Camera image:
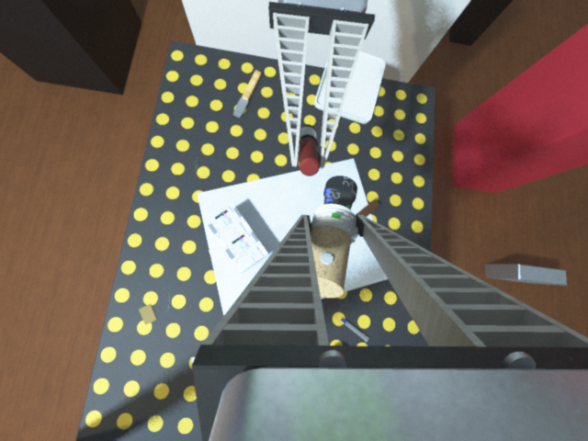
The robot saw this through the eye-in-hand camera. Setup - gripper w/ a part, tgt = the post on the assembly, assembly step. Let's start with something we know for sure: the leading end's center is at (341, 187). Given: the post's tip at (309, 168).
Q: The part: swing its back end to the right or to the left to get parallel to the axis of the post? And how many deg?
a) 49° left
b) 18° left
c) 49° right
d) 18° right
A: d
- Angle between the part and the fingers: 39°
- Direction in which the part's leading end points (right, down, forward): [0.25, -0.78, 0.57]
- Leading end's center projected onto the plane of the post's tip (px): (335, 167)

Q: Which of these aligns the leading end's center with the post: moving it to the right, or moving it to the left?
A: Left
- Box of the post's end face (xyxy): [301, 160, 317, 175]
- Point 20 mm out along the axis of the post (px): (310, 180)

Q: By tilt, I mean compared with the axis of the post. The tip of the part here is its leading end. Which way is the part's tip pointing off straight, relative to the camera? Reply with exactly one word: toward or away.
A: toward
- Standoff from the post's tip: 32.2 mm
